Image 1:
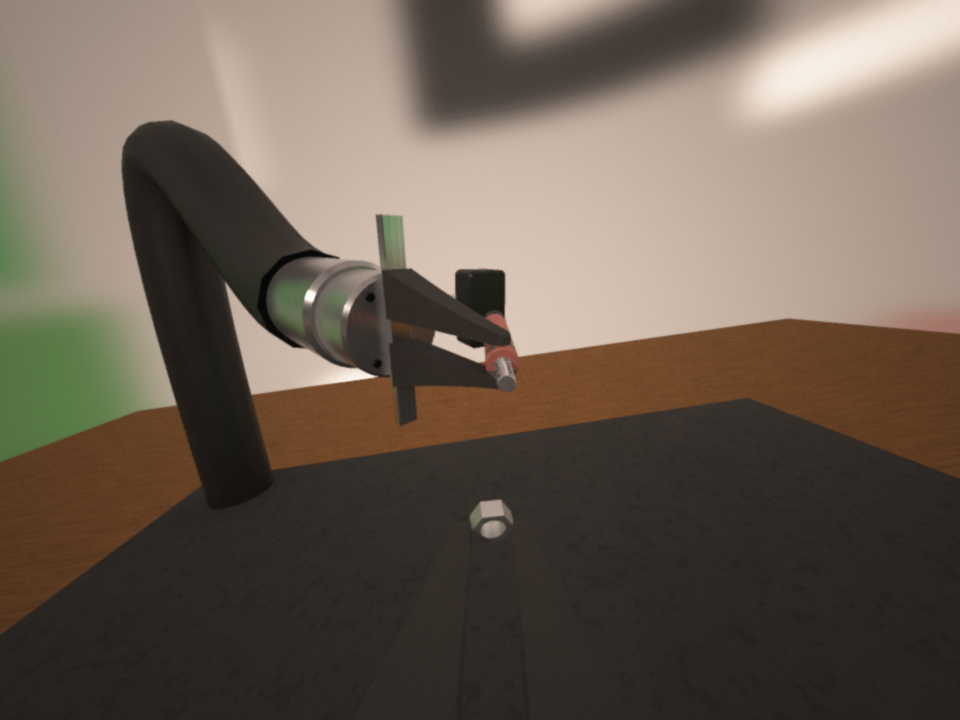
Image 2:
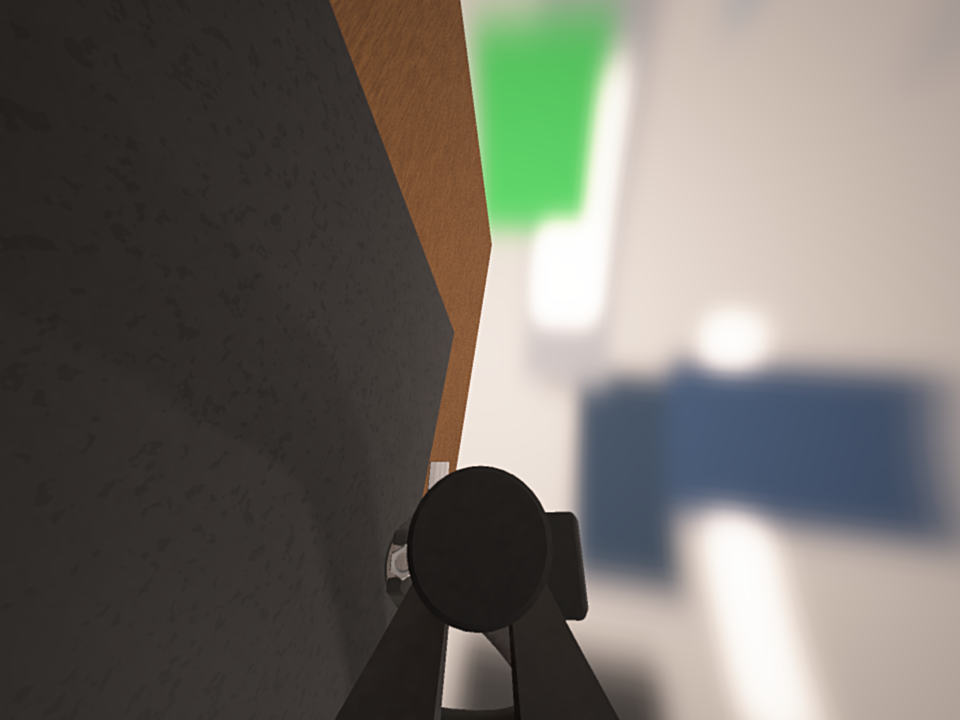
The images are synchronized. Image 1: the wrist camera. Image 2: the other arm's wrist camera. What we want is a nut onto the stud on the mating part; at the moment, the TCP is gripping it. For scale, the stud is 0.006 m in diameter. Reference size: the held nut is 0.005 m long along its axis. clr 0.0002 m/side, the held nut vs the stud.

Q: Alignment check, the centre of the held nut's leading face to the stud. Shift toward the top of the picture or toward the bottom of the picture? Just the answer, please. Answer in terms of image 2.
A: Up
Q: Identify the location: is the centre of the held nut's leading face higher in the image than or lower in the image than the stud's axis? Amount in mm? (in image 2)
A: 5.8 mm lower
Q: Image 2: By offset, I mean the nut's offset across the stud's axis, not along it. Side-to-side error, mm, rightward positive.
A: -27.5 mm
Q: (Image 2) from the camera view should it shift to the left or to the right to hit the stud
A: to the right
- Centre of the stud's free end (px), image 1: (506, 383)
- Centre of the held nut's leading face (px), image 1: (490, 512)
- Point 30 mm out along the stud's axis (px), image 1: (517, 435)
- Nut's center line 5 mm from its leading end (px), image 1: (492, 529)
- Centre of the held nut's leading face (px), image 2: (403, 562)
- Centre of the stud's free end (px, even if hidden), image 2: (479, 543)
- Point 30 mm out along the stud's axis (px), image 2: (479, 544)
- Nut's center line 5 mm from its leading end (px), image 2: (404, 560)
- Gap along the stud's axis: 23.4 mm
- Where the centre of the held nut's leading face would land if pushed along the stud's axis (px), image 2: (388, 565)
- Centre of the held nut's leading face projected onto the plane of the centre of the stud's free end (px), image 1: (487, 460)
